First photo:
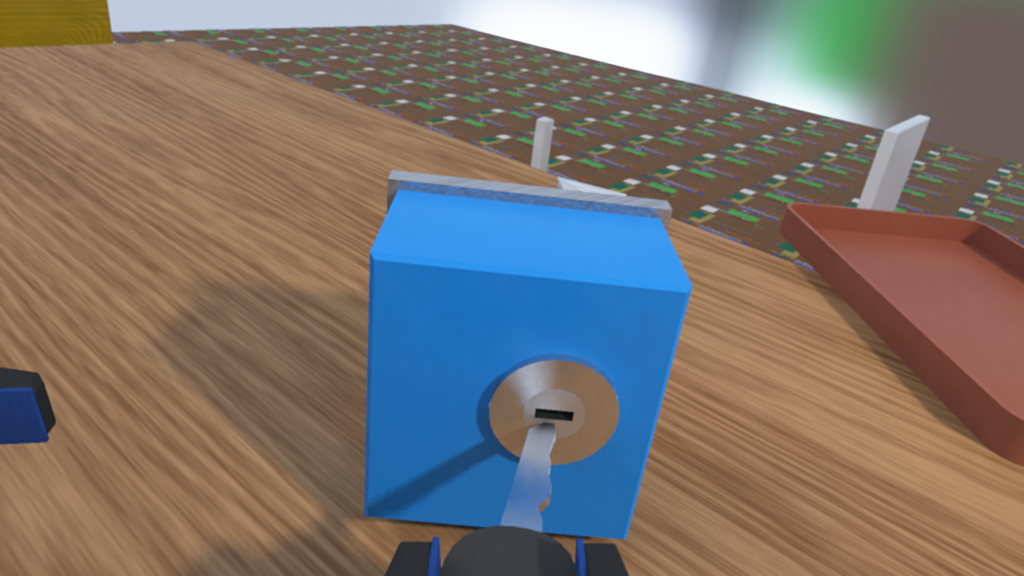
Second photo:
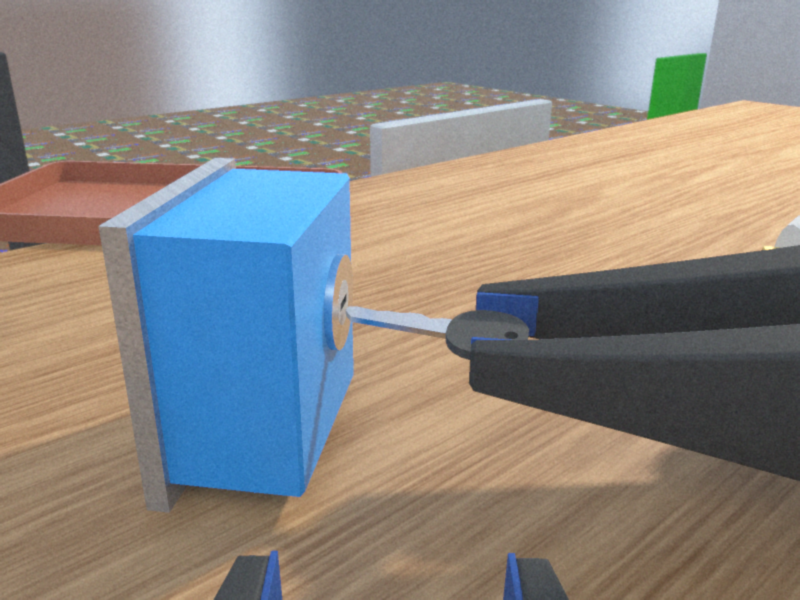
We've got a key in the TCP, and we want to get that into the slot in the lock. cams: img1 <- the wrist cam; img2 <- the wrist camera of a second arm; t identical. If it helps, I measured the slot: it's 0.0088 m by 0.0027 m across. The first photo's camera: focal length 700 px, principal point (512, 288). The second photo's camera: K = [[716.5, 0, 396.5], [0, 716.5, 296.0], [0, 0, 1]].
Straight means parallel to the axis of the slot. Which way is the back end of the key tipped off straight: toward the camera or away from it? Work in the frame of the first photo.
The back end is tipped toward the camera.
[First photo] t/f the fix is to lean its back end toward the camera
false
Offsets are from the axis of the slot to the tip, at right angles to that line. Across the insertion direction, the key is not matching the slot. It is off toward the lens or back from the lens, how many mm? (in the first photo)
Back from the lens, 2.2 mm.
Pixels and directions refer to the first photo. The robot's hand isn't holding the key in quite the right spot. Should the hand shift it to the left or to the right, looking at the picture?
It should shift it to the right.
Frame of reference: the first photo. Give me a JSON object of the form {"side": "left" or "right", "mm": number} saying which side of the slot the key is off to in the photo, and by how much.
{"side": "left", "mm": 1.3}
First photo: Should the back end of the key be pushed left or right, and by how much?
Right, 11°
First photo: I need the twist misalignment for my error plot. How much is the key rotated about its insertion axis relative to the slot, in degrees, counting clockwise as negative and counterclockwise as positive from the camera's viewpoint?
6°
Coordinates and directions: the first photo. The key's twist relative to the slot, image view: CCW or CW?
CCW
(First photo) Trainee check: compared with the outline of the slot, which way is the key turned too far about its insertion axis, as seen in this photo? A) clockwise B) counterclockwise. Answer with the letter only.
B
